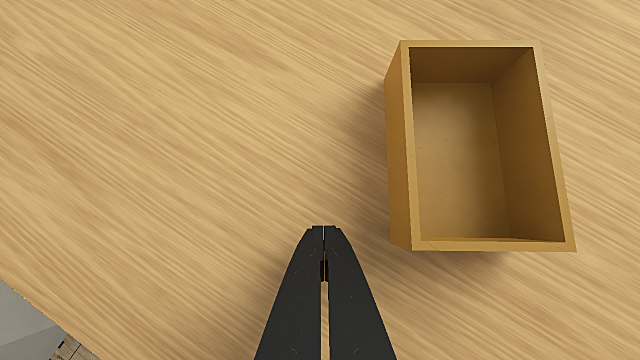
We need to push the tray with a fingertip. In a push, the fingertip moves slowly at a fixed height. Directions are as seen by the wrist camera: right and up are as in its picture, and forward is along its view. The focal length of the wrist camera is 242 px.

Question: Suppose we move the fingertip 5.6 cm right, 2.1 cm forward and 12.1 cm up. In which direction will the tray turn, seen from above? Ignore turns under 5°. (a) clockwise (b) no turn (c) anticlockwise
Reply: a
